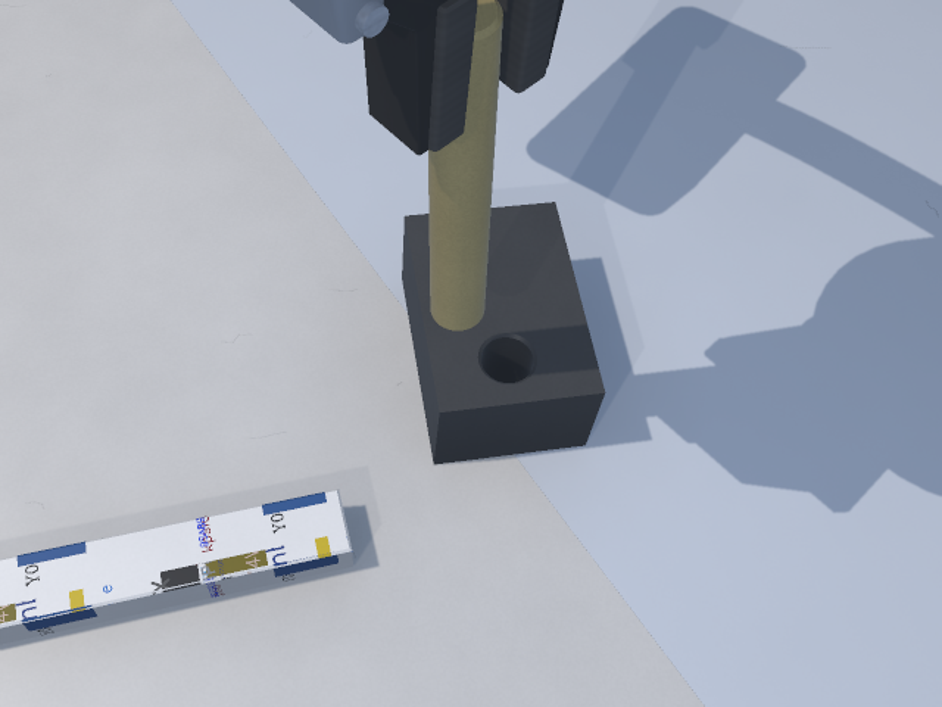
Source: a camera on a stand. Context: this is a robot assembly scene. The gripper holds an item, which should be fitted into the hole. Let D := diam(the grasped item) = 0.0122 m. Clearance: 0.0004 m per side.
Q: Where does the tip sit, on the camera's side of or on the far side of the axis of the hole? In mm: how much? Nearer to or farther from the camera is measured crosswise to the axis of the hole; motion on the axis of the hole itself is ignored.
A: camera's side, 3.0 mm

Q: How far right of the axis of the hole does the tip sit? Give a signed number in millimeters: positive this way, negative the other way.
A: -13.5

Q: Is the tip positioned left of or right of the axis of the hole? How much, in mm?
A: left, 13.5 mm

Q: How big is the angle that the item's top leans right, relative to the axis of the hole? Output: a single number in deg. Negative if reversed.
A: -3

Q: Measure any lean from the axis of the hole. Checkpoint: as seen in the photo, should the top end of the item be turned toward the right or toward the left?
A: right

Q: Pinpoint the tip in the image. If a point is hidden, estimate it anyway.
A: x=457, y=309

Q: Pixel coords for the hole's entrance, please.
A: x=507, y=358

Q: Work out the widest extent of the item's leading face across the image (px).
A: 46 px

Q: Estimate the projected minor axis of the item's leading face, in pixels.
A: 39 px

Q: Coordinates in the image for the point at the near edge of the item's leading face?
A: x=453, y=329

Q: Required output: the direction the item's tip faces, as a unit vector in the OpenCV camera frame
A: [-0.02, 0.51, 0.86]

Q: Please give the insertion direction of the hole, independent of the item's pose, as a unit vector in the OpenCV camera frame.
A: [-0.08, 0.50, 0.86]

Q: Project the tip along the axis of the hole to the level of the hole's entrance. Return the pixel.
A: x=451, y=359
